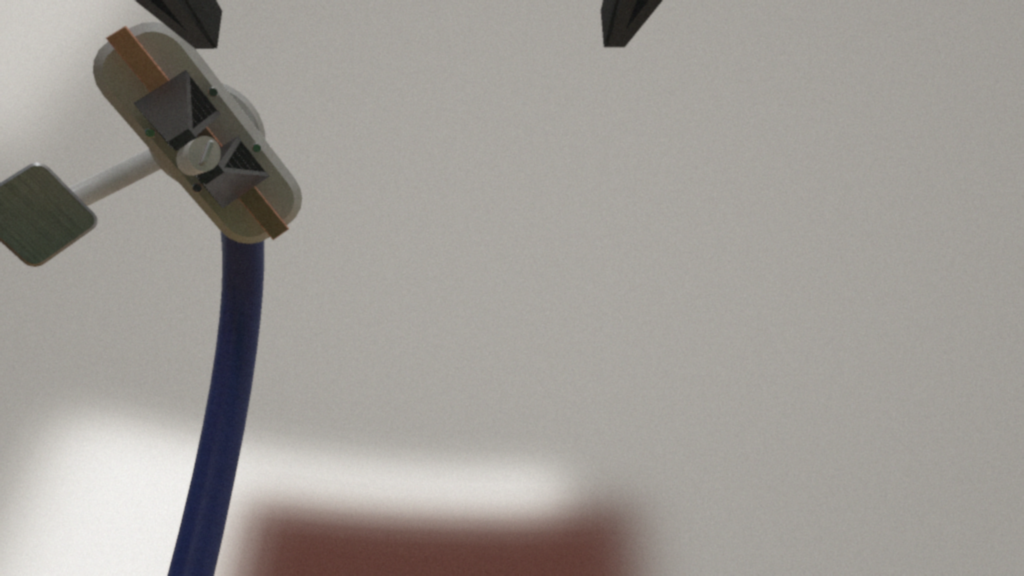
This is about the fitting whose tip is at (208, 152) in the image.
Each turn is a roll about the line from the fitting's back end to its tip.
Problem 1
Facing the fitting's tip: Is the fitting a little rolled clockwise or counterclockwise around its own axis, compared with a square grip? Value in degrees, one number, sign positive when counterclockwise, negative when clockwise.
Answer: 31
